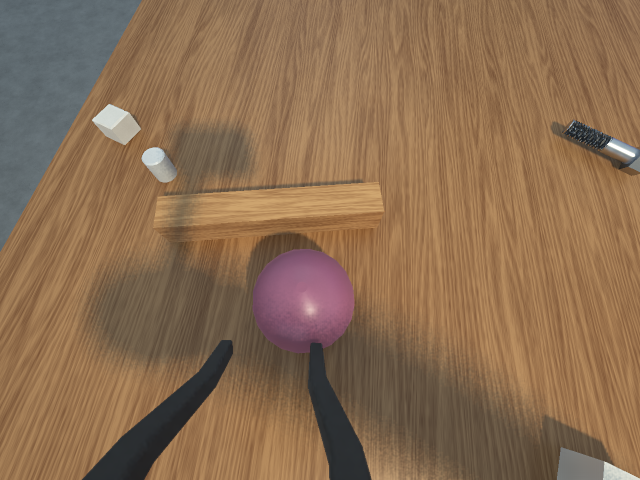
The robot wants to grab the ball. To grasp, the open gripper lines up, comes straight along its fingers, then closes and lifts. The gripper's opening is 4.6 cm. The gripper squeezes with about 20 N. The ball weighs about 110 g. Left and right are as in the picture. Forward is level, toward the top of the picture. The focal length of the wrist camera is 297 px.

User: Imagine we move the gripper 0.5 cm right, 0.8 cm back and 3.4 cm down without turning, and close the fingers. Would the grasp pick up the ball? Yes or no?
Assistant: No

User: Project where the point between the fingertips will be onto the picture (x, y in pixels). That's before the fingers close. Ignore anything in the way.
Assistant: (285, 363)

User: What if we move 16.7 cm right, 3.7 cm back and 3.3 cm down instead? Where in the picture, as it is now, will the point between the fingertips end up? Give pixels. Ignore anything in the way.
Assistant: (528, 411)

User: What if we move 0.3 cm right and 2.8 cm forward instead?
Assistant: (279, 302)

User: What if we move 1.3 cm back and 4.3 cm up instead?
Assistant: (256, 375)

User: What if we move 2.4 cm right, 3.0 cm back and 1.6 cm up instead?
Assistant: (310, 409)

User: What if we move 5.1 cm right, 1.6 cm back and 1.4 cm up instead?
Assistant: (362, 378)

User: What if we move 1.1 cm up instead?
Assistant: (268, 348)

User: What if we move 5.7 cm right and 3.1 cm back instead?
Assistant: (369, 407)

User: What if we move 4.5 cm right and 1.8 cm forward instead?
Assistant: (345, 318)
